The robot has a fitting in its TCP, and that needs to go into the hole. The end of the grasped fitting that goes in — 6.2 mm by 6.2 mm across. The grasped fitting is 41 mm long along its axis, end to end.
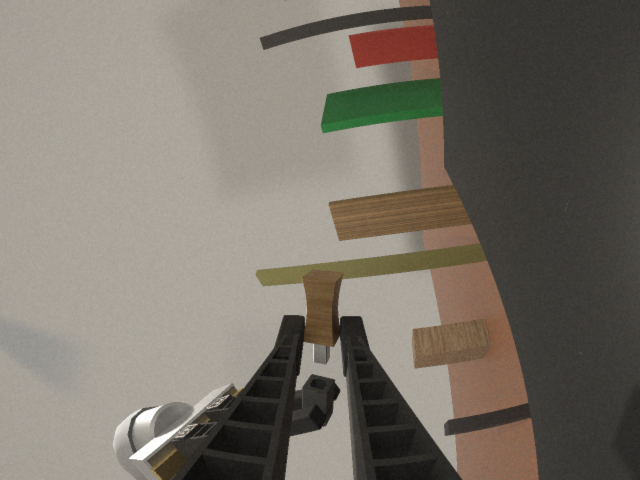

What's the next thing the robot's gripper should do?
Turn the fitting 3 degrees clockwise, as seen from its tail end. Move the fitting 0.9 mm left and 2.8 mm to the near side. Then slide it straight in.

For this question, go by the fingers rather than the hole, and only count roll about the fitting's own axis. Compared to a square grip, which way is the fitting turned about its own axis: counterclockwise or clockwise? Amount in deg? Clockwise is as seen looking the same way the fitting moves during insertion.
Hard to tell from this view: probably between 38 degrees clockwise and 8 degrees clockwise. A closer look or another angle would help.

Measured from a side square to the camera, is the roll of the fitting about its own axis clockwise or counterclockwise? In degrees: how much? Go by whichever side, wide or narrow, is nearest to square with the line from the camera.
Can't tell exactly from this view: probably between 38 degrees clockwise and 8 degrees clockwise. I'd look again from closer, or from another side.
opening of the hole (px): (318, 383)
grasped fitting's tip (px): (321, 360)
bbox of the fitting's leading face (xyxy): [313, 355, 330, 364]
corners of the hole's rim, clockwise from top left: (314, 377), (328, 380), (323, 389), (309, 385)
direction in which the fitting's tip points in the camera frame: [-0.01, 0.99, 0.16]
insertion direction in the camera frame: [-0.03, 0.99, 0.17]
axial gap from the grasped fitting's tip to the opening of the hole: 11.7 mm
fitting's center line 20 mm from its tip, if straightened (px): (323, 321)
